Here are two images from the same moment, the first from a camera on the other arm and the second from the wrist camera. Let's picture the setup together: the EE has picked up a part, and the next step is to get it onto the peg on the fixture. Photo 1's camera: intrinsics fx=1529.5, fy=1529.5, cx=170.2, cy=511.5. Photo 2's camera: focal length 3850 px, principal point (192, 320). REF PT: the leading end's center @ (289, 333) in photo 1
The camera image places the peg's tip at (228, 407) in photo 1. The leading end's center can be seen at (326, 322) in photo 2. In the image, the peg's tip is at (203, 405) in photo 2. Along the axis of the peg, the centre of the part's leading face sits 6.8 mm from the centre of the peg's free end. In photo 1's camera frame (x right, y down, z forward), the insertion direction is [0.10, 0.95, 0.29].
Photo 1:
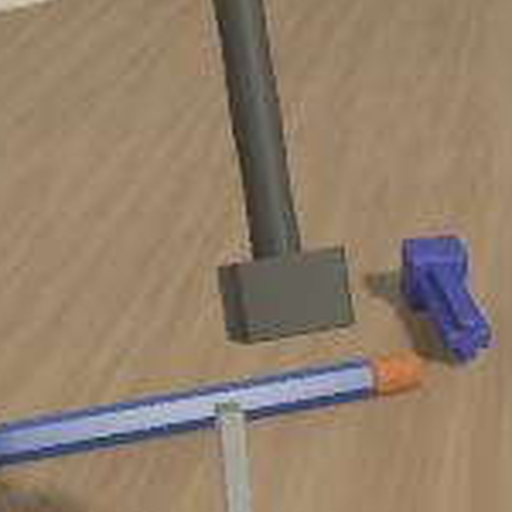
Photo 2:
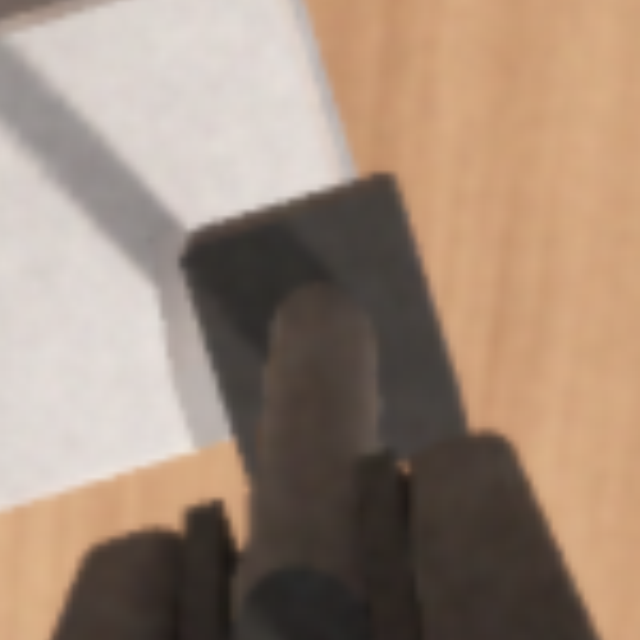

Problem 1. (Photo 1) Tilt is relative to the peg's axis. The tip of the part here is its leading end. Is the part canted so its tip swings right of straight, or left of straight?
Right

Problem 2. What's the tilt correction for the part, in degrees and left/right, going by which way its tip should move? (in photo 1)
4° left

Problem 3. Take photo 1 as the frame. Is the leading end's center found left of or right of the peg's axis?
Right

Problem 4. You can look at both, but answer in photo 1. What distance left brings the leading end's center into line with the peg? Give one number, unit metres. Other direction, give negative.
0.0079

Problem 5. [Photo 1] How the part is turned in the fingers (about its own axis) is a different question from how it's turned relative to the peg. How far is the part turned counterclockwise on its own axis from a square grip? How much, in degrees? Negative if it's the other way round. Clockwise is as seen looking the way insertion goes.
0

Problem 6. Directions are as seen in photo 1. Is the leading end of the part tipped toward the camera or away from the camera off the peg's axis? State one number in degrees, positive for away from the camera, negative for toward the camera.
-8

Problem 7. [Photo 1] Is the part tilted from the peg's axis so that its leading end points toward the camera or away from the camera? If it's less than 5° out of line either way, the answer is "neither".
Toward

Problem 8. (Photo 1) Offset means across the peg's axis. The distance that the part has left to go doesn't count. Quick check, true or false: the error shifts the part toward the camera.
False

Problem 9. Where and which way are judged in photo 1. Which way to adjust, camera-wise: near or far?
Near.

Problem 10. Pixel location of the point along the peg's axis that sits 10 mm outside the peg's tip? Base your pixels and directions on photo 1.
(220, 322)

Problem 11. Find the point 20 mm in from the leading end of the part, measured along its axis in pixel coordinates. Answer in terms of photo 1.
(263, 162)

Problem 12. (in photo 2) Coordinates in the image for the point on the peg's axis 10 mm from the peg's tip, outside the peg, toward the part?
(212, 455)

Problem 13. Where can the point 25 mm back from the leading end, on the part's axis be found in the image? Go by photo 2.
(322, 393)

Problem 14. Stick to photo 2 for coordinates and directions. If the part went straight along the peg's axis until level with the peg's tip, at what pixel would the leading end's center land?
(316, 292)

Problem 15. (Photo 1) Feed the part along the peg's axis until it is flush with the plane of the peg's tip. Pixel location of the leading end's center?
(293, 389)

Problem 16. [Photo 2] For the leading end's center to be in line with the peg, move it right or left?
Left

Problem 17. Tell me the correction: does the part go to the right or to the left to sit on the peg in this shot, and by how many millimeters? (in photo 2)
To the left, 8.4 millimeters
